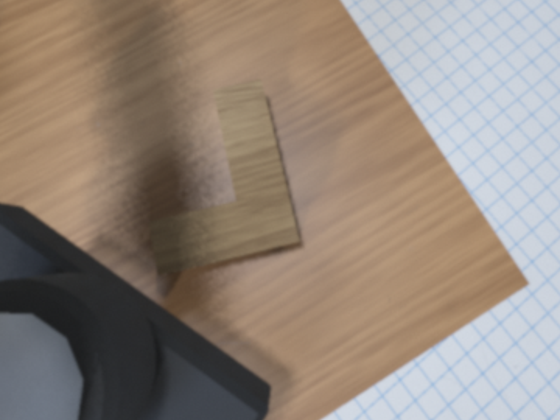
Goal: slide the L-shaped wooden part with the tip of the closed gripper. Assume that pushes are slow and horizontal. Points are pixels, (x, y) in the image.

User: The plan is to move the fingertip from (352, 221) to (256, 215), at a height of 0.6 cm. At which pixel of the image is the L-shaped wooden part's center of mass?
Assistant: (238, 190)

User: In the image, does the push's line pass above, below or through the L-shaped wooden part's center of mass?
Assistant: Below it

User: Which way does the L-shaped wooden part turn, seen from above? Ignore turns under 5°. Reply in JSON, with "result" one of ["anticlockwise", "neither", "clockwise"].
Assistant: {"result": "clockwise"}
